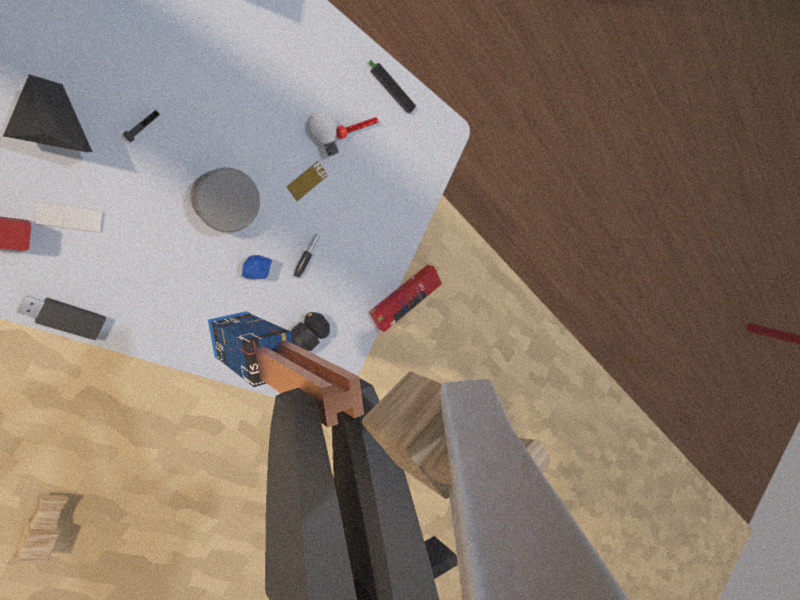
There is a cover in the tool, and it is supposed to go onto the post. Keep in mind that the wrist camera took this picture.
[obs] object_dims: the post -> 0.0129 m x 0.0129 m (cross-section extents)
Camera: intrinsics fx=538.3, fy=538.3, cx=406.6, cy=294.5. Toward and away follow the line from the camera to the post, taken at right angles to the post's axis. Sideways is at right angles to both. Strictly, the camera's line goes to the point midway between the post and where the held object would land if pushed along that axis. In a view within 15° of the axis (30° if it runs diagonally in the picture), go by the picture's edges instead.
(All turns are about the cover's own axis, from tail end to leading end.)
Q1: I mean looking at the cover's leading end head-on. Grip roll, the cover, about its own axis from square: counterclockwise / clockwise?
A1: clockwise

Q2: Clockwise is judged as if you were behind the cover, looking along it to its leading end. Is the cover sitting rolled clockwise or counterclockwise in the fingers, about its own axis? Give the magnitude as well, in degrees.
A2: counterclockwise, 29 degrees

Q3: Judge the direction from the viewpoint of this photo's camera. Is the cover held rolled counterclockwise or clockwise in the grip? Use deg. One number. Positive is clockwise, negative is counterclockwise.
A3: -29

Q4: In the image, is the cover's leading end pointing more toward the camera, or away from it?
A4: away

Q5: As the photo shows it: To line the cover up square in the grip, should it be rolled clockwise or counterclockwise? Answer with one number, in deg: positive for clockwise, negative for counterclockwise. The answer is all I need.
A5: 29
